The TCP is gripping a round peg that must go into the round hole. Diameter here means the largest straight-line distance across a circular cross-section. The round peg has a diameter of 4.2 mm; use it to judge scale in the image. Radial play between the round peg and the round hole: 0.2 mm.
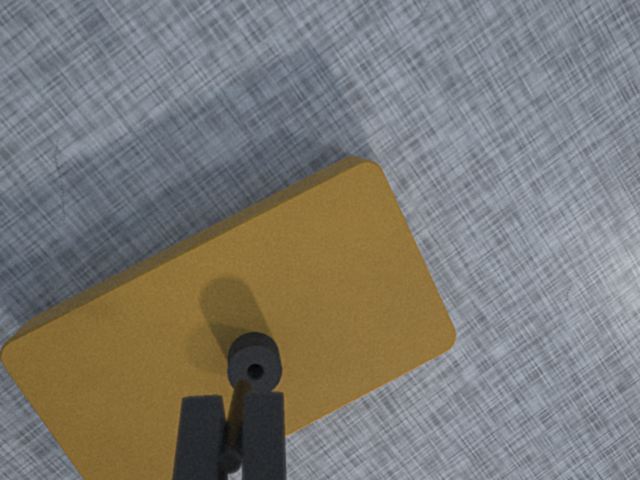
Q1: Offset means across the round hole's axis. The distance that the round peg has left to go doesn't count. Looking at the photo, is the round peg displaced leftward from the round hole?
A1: Yes
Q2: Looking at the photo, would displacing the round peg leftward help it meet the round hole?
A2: No
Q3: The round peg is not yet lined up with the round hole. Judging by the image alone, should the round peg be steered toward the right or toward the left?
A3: Toward the right
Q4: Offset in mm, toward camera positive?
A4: 5.3 mm
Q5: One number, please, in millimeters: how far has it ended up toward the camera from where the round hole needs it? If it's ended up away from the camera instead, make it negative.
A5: +5.3 mm
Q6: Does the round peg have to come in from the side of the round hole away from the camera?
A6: No
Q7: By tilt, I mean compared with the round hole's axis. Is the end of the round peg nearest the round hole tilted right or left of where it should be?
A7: right
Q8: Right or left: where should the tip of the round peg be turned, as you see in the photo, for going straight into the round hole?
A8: left
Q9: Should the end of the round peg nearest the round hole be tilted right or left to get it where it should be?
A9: left
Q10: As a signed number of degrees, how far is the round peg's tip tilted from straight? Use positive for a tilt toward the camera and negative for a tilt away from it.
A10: -7°
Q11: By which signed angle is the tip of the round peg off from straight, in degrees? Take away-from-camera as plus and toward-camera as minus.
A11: +7°
